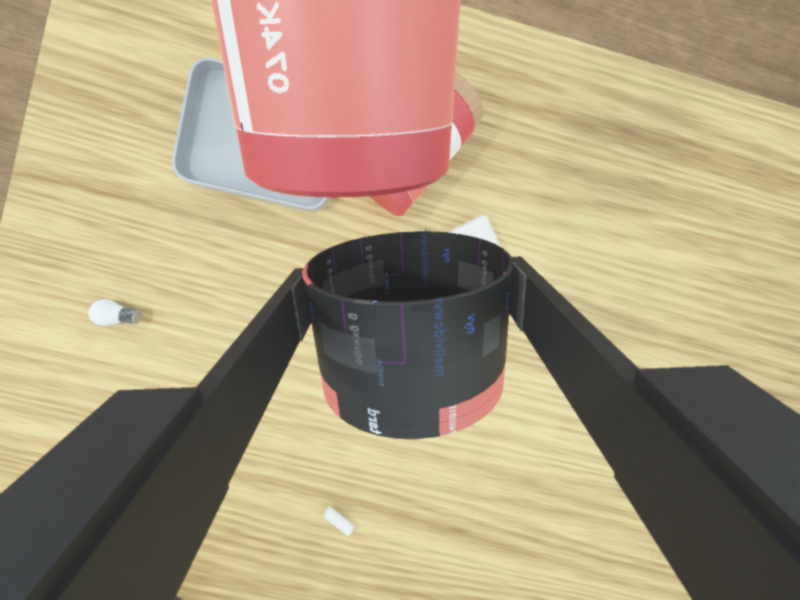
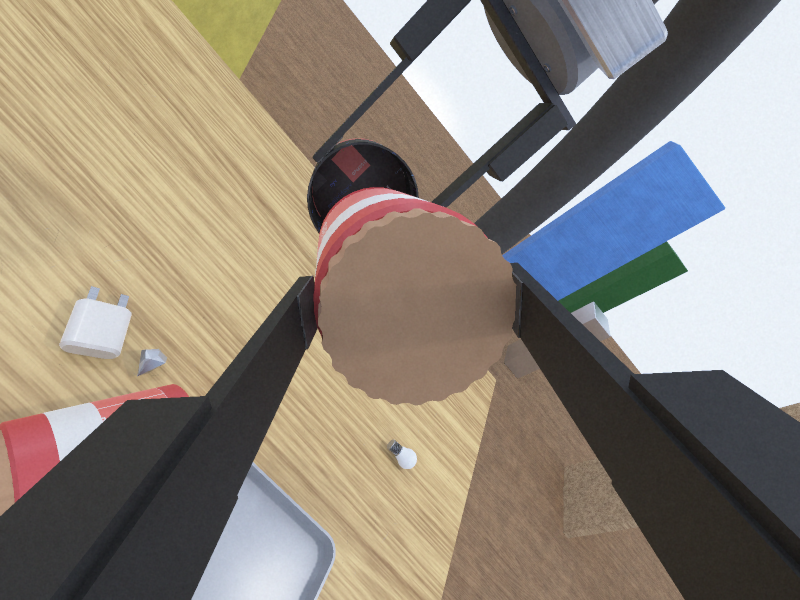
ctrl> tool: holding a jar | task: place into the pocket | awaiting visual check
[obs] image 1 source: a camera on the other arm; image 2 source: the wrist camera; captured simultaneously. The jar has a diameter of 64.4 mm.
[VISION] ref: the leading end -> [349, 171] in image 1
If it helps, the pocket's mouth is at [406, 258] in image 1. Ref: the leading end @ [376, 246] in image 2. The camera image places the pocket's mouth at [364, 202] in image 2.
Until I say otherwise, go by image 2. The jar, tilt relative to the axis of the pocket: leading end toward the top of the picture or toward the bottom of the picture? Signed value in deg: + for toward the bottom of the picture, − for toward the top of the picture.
6
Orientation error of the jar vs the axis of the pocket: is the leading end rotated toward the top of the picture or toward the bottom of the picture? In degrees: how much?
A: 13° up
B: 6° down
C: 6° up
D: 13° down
B
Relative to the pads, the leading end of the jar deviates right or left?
Left
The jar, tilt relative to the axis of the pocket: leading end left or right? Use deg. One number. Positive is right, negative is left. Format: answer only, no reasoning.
-1
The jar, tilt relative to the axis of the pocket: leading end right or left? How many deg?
Left, 1°
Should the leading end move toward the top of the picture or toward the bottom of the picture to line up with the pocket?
Up
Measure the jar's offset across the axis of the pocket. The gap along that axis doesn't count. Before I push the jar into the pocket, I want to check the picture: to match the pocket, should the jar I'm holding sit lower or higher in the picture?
higher
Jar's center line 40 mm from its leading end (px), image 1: [340, 20]
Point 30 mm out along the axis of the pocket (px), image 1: [401, 163]
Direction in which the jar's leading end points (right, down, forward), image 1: [0.01, 0.86, 0.51]
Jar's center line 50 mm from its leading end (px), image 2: [389, 267]
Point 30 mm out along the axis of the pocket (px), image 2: [368, 213]
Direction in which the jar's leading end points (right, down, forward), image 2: [-0.16, -0.33, 0.93]
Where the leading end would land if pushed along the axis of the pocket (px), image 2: [371, 233]
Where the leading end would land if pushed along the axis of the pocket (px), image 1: [357, 252]
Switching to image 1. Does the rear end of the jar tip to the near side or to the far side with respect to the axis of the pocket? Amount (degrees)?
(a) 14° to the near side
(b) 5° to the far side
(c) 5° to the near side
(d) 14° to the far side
c
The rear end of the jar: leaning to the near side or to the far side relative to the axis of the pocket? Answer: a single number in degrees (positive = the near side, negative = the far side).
5
